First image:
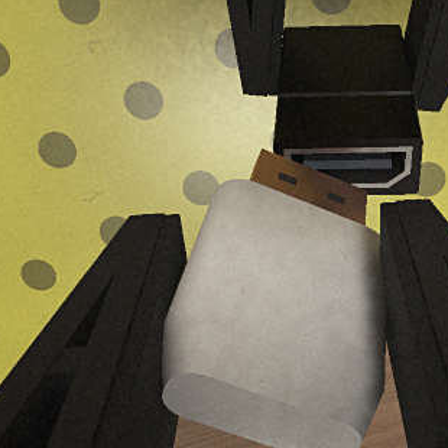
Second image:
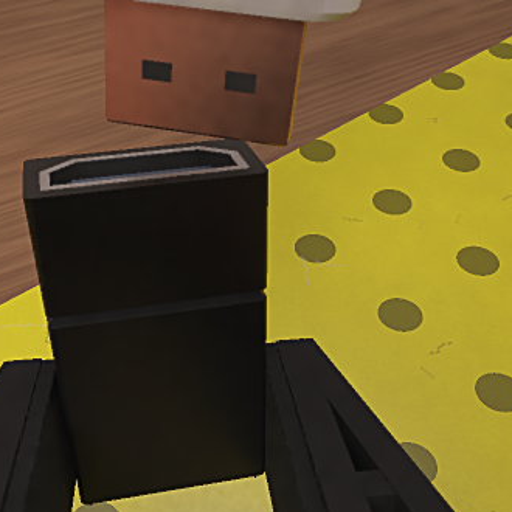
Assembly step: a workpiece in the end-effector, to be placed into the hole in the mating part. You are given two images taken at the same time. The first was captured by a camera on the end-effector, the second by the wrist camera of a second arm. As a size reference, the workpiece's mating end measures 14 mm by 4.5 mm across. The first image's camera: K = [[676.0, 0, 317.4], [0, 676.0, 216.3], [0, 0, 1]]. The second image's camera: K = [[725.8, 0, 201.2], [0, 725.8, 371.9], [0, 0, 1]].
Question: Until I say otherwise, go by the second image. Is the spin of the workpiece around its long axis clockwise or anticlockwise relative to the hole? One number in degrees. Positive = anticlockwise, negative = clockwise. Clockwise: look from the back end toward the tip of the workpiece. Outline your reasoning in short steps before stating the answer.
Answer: Across its tip, its midline runs from (115, 113) to (290, 138)
Matched to the hole, that would run from (111, 126) to (287, 124)
So it's rolled about 24° clockwise
Answer: -24
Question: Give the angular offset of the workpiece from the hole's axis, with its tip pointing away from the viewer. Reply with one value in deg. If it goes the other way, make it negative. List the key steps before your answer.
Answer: If it were straight, the workpiece would be seen about 74° from end-on
It's seen about 70° from end-on
Its back end leans 74 - 70 = 4° toward the viewer, so its tip points away from the viewer
Answer: +4
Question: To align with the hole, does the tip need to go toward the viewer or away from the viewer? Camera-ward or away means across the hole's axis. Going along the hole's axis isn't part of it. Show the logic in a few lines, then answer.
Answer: The second image: tip at (201, 125), hole at (141, 165)
The first image: tip at (308, 182), hole at (347, 168)
Let g be the gap along the axis, d the offset away from the second image's camera, and s the offset to the right in the second image
s ≈ 4.9 mm
In the second image it looks 2.7 mm out along the axis: 0.95 g + 0.32 d - 0.01 s = 2.7
In the first image it looks 1.5 mm out along the axis: 0.61 g + 0.78 d - 0.14 s = 1.5
Solving: g = 2.6 mm, d = 0.7 mm
Answer: toward
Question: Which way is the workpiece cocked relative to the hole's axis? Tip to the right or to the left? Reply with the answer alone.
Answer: left
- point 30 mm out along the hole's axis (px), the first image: (357, 364)
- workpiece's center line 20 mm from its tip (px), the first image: (287, 293)
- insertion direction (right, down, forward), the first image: [0.00, -0.66, 0.75]
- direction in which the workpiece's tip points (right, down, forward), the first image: [0.10, -0.60, 0.79]
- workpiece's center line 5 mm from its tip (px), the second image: (205, 57)
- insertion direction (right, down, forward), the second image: [0.04, 0.82, 0.57]
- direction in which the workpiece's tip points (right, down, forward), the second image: [-0.06, 0.78, 0.62]
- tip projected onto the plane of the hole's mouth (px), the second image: (202, 159)
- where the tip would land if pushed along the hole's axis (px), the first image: (308, 169)
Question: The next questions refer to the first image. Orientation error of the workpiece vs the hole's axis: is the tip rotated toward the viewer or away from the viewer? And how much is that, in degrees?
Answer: 5° away
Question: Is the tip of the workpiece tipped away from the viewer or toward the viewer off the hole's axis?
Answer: away
